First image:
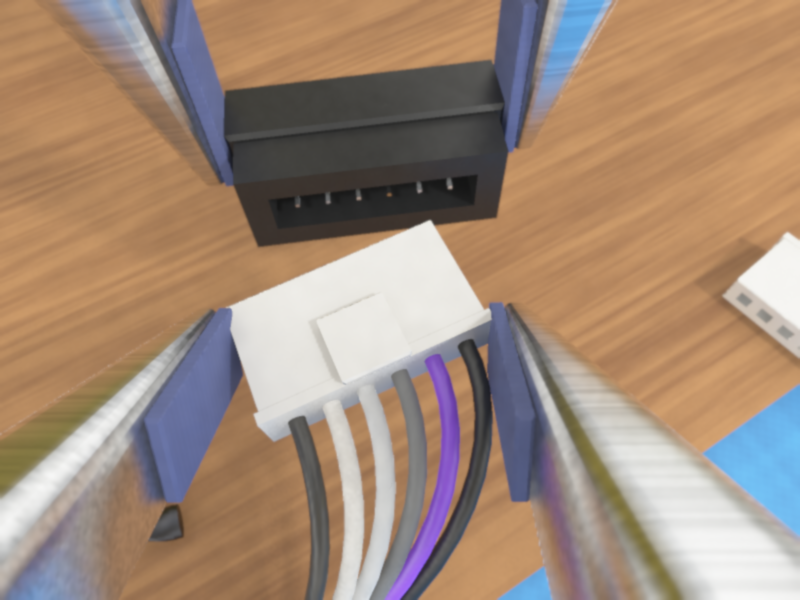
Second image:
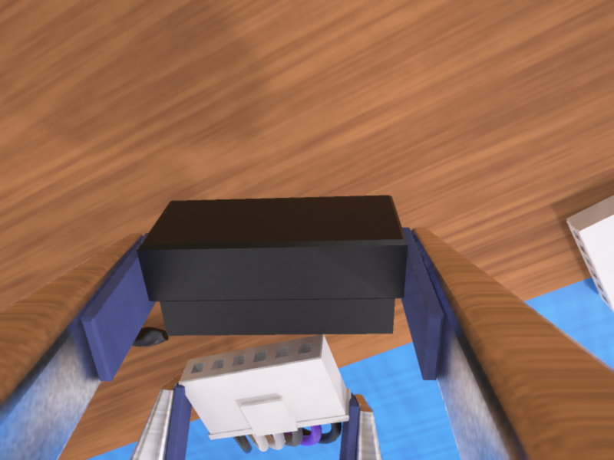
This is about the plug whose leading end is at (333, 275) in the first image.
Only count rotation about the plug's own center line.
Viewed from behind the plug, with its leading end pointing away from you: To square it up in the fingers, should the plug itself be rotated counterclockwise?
No

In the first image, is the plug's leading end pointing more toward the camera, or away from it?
Away

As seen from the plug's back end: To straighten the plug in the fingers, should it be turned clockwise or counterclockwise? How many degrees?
Clockwise, 3.1 degrees
